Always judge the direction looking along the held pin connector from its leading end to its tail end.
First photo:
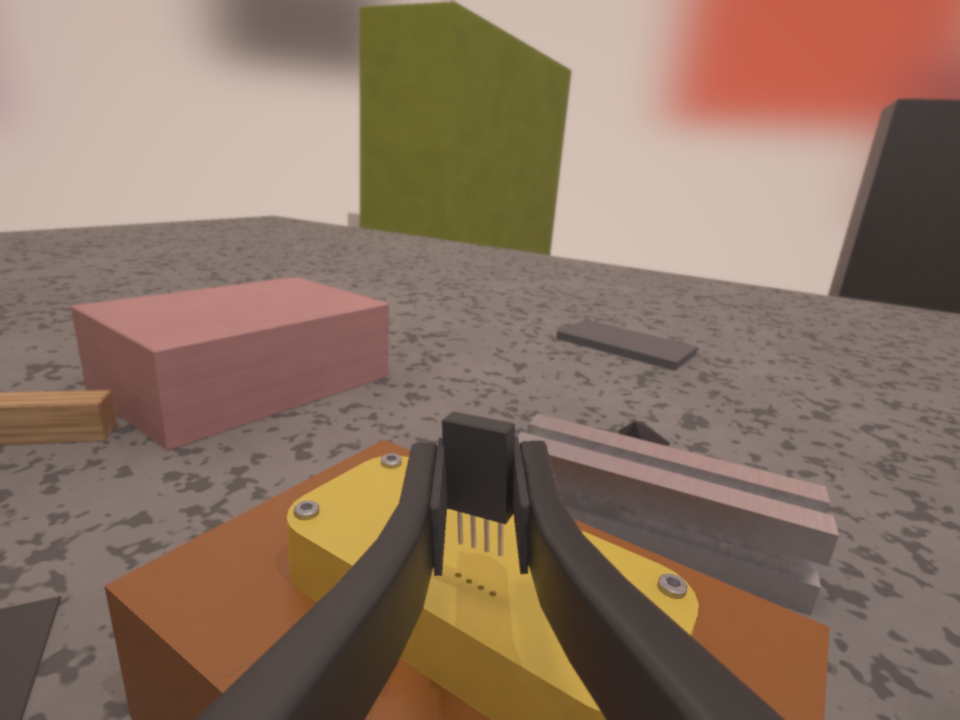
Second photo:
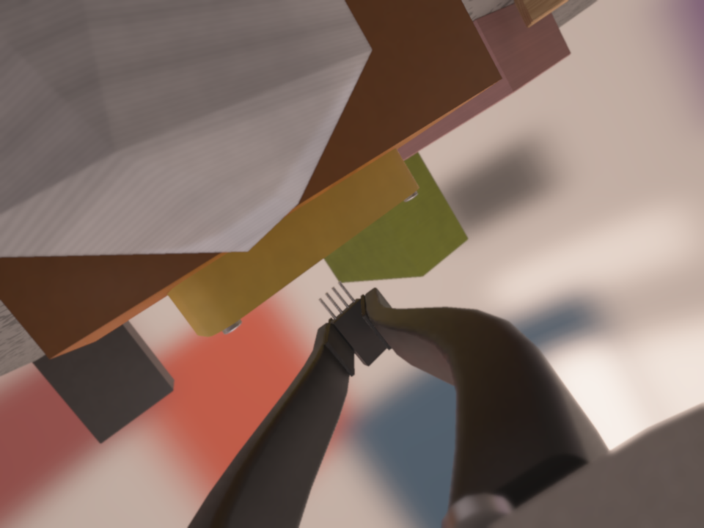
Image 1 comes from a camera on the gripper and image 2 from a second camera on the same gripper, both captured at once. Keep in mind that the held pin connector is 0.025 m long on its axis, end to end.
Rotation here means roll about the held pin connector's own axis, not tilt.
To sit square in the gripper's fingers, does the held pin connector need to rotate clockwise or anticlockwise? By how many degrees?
26° clockwise
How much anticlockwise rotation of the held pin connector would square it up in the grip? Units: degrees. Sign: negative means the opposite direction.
-26
